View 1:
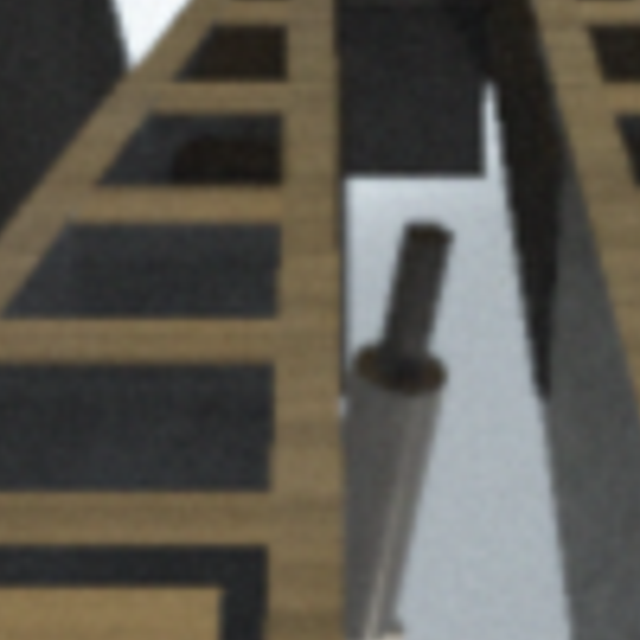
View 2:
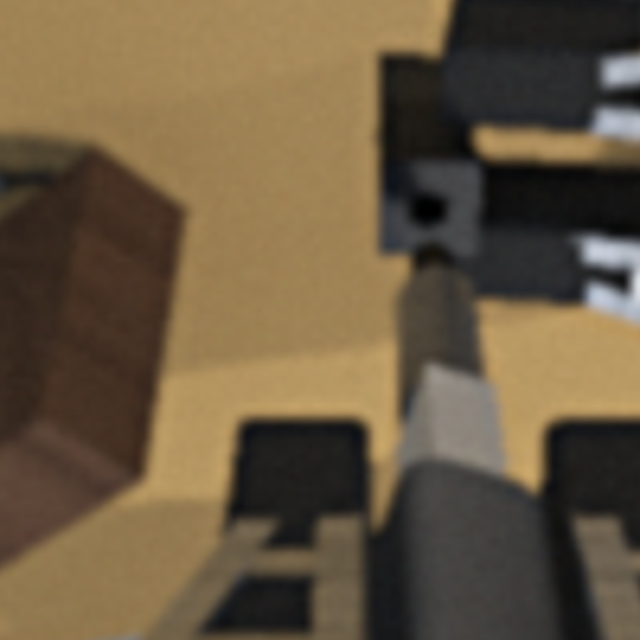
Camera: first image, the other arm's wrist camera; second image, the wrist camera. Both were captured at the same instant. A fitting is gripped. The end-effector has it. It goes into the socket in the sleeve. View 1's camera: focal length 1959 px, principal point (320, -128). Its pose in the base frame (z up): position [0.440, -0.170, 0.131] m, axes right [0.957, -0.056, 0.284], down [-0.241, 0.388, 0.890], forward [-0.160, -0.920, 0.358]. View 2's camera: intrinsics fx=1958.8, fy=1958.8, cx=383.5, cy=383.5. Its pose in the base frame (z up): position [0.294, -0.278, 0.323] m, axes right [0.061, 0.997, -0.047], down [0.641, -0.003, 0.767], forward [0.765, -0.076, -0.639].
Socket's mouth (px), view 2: (428, 210)
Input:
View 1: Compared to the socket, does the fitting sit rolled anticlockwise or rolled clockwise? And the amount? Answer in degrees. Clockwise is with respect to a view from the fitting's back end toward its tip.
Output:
Can't tell exactly from this view: probably between 46° clockwise and 13° clockwise. I'd look again from closer, or from another side.
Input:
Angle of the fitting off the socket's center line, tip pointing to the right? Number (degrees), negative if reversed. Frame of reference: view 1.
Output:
9
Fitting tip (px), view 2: (431, 258)
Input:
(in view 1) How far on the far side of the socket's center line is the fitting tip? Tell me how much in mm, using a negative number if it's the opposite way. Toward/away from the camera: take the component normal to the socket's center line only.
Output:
0.0
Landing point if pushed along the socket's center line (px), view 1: (429, 148)
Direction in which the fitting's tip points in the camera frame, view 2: [-0.01, -0.41, 0.91]
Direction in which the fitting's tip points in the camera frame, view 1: [0.16, -0.93, -0.32]
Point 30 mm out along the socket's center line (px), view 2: (440, 396)
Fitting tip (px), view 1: (428, 232)
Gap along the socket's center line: 6.5 mm
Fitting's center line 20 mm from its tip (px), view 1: (378, 471)
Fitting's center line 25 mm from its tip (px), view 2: (441, 374)
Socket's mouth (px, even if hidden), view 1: (410, 148)
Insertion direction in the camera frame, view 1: [0.00, -0.95, -0.32]
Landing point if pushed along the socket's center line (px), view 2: (429, 223)
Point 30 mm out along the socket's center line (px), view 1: (404, 515)
